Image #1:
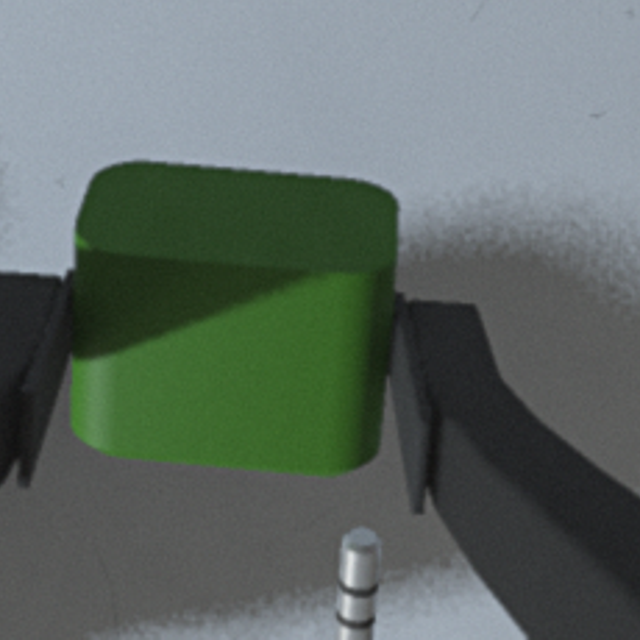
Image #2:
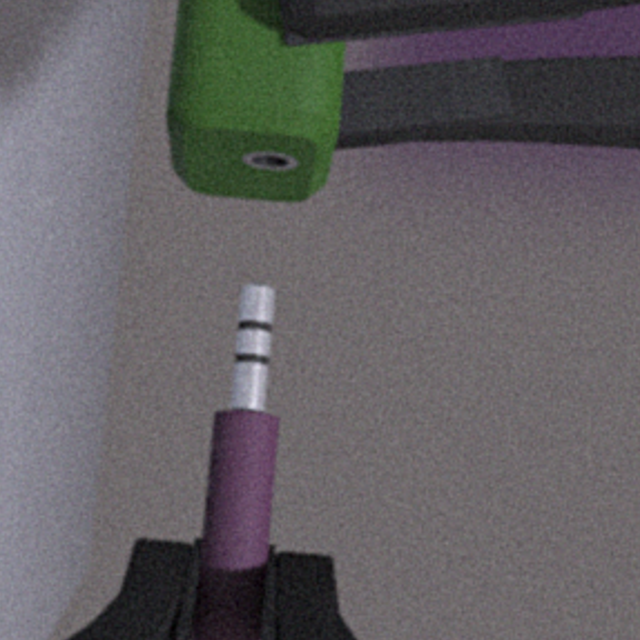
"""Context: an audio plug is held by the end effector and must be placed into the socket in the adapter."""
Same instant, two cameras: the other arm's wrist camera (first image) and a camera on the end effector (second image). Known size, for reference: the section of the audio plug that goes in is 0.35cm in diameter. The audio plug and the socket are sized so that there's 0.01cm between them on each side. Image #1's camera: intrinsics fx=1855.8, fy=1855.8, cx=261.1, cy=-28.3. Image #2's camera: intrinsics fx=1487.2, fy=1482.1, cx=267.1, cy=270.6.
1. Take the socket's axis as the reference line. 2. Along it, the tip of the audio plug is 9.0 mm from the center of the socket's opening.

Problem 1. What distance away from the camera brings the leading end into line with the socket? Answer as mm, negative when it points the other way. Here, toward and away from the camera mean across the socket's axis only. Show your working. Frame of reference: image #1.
Image #1: leading end at [362, 536], socket at [192, 433]
Image #2: leading end at [258, 285], socket at [270, 160]
Let g be the gap along the axis, d the offset away from image #1's camera, and s the offset to the right in image #1
s ≈ 15.3 mm
In image #1 it looks 8.2 mm out along the axis: 0.82 g - 0.58 d + 0.03 s = 8.2
In image #2 it looks 0.0 mm across the axis (right is positive): -1.0 d - 0.03 s = 0.0
Solving: g = 9.1 mm, d = -0.5 mm
Answer: 0.5
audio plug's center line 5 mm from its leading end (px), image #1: [358, 583]
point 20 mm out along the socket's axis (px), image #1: [183, 620]
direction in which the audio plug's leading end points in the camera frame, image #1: [0.05, -0.93, -0.36]
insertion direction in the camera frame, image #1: [0.05, -0.93, -0.36]
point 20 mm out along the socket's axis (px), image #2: [252, 362]
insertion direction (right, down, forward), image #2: [0.09, -0.97, 0.23]
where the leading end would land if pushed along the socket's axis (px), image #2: [266, 203]
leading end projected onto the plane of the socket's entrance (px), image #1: [370, 450]
